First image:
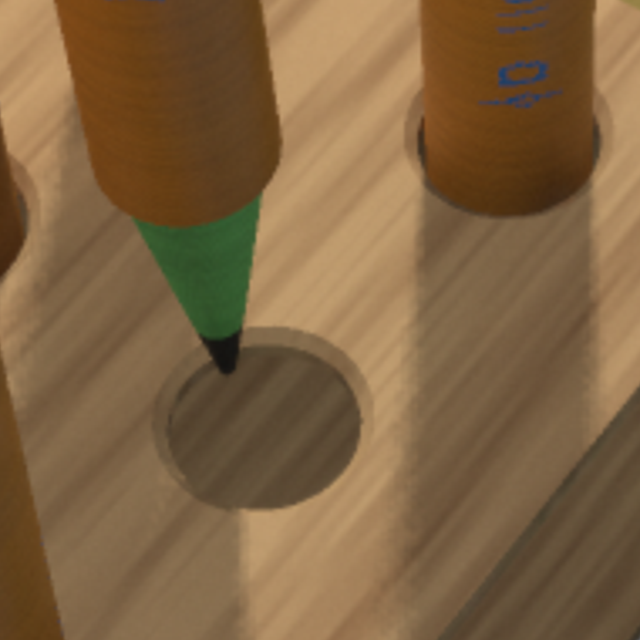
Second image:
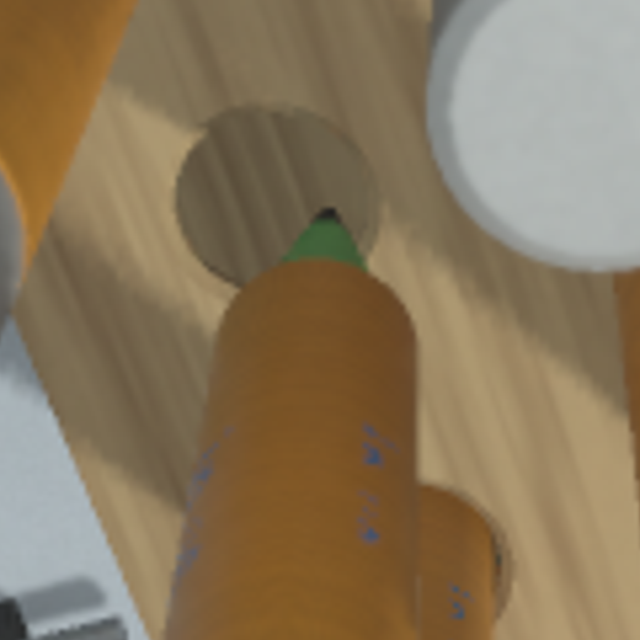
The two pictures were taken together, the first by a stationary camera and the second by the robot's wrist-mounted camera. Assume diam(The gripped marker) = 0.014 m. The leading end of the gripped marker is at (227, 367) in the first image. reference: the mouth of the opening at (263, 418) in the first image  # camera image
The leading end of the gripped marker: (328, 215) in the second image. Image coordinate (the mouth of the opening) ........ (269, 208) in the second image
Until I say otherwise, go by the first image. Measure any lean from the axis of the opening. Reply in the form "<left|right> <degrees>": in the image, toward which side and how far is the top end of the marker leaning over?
left 2
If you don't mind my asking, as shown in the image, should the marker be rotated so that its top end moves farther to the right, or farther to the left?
Its top end should move 2° farther to the right.
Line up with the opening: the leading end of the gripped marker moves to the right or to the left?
Right
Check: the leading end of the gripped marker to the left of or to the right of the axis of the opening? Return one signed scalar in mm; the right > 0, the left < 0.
-2.3
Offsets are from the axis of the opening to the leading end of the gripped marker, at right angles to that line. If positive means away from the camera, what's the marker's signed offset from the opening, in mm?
+4.1 mm
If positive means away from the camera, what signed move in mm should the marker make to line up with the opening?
-4.1 mm
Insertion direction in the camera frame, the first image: [0.02, 0.58, 0.81]
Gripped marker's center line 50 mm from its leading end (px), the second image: (306, 477)
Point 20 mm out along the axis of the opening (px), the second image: (250, 303)
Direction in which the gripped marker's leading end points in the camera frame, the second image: [-0.05, -0.34, 0.94]
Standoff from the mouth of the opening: 1.7 mm
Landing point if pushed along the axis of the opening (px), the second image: (329, 207)
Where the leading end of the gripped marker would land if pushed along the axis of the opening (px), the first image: (228, 379)
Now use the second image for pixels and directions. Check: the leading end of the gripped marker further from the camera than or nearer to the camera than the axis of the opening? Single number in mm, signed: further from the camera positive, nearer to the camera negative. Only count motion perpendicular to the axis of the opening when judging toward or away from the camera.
-0.9
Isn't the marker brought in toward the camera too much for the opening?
Yes
